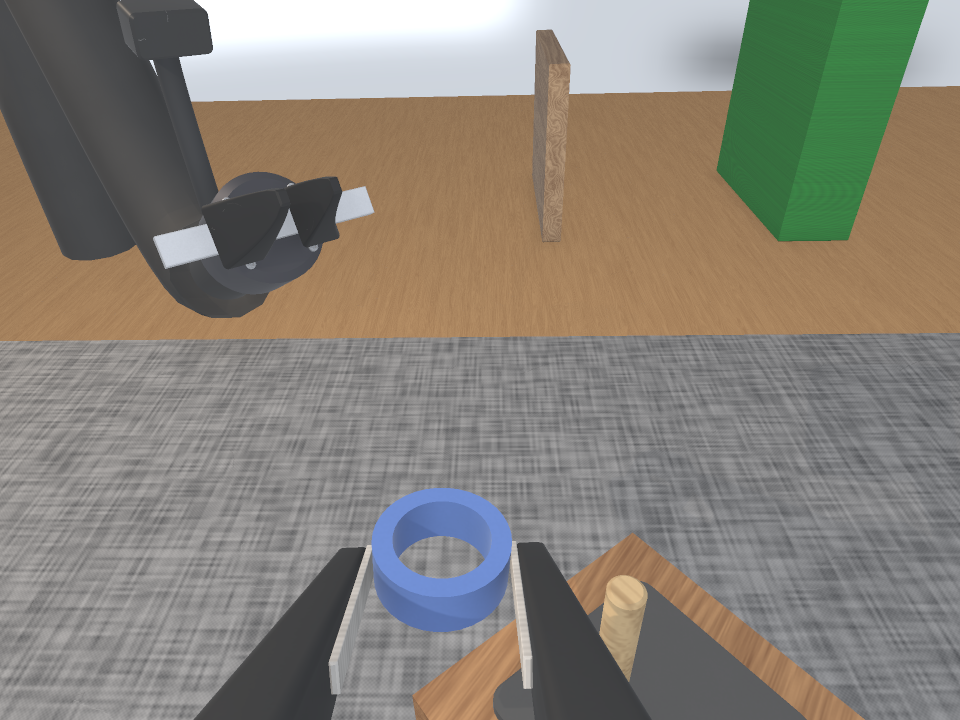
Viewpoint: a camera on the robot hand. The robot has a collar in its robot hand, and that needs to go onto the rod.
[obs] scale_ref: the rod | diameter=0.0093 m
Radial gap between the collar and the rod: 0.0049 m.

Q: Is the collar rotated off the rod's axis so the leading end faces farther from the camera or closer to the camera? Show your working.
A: Leading end at (441, 572)
10 mm back along its center line: (442, 538)
If it were straight, that would be at (438, 540)
The difference has a component of 2.0 px farther from the camera
At about 4.25 px/mm, that's 2.0 / 4.25 = 0.5 mm
Its top leans asin(0.5 / 10) = 3° that way, so its leading end points closer to the camera
Answer: Closer

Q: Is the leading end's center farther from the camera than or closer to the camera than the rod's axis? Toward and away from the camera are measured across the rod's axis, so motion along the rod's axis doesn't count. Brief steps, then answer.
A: Leading end at (441, 572), rod at (627, 589)
Gap along the axis ≈ 18.2 mm
Pushed straight on, it lands at (446, 625)
Its miss has a component of 53.4 px closer to the camera
Scale that way ≈ 3.98 px/mm
Offset = 53.4 / 3.98 = 13.4 mm
Answer: Closer

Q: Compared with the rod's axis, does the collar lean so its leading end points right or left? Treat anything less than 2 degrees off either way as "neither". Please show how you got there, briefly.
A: Leading end at (441, 572)
10 mm back along its center line: (442, 538)
If it were straight, that would be at (438, 540)
The difference has a component of 3.3 px right
At about 5.14 px/mm, that's 3.3 / 5.14 = 0.6 mm
Its top leans asin(0.6 / 10) = 3° that way, so its leading end points left
Answer: Left

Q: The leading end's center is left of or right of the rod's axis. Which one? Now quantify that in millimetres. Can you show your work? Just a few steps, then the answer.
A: Leading end at (441, 572), rod at (627, 589)
Gap along the axis ≈ 18.2 mm
Pushed straight on, it lands at (446, 625)
Its miss has a component of 179.1 px left
Scale that way ≈ 4.53 px/mm
Offset = 179.1 / 4.53 = 39.5 mm
Answer: 39.5 mm left
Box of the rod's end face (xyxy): [611, 576, 643, 603]
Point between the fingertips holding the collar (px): (442, 554)
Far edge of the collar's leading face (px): (451, 522)
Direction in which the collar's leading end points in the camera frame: [-0.05, 0.84, 0.54]
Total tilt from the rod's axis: 5 degrees
